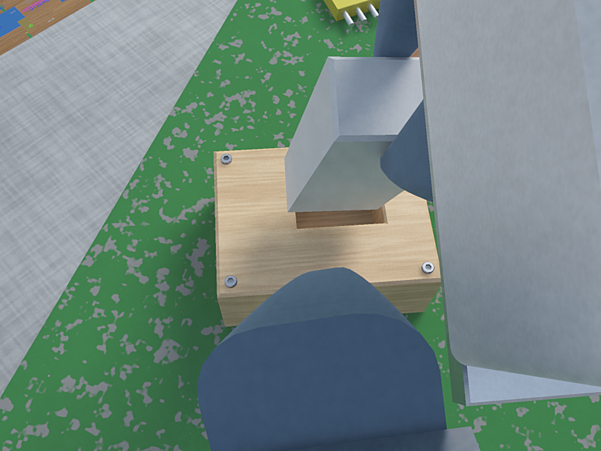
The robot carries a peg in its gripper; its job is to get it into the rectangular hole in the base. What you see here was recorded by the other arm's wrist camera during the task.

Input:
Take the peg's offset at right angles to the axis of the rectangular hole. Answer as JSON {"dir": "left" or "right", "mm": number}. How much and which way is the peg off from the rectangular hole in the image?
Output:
{"dir": "left", "mm": 4.1}

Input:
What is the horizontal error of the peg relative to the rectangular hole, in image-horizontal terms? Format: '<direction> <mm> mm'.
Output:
left 4.1 mm

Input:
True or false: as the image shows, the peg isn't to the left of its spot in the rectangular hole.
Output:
False

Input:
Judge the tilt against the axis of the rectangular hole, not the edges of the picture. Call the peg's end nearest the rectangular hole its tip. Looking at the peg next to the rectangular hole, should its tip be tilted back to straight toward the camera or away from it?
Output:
Its tip should be tilted back toward the camera.

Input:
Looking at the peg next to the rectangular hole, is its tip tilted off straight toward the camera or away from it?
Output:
Its tip is tilted off away from the camera.

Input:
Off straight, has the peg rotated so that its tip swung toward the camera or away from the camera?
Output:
Away from the camera

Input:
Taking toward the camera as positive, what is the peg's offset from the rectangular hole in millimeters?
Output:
1.7 mm

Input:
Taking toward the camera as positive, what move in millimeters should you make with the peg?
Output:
-1.7 mm

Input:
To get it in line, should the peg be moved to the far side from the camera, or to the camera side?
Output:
To the far side from the camera, 1.7 mm.

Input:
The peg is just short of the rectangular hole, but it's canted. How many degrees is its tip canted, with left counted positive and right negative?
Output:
+9°

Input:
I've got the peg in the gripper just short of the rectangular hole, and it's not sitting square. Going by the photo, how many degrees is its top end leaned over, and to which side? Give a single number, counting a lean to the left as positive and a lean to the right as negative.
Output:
-9°

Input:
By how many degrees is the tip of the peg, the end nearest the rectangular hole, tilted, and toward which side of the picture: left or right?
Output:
9° to the left
